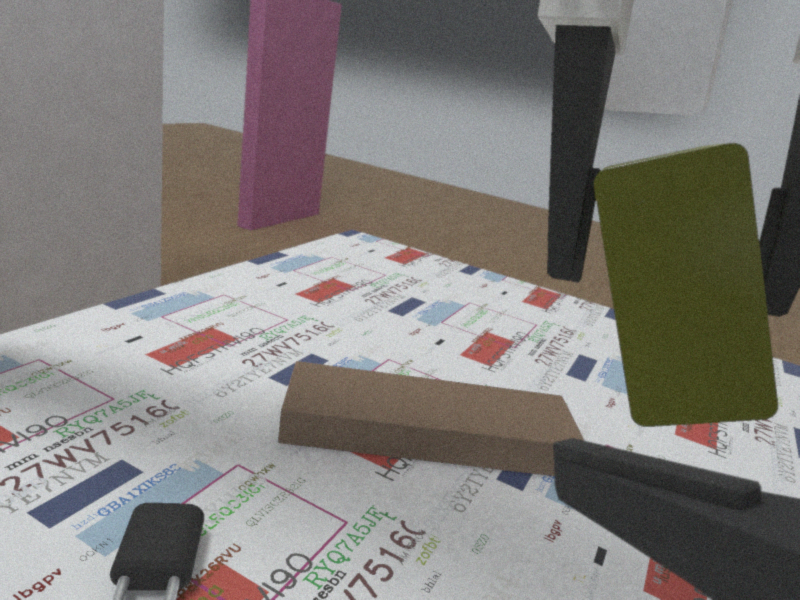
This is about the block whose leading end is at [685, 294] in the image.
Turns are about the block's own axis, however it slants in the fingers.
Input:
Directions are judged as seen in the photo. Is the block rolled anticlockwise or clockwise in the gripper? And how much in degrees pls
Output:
18.5° anticlockwise

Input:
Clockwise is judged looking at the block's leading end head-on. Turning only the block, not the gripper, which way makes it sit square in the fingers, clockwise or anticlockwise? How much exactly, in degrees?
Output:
18.5° clockwise
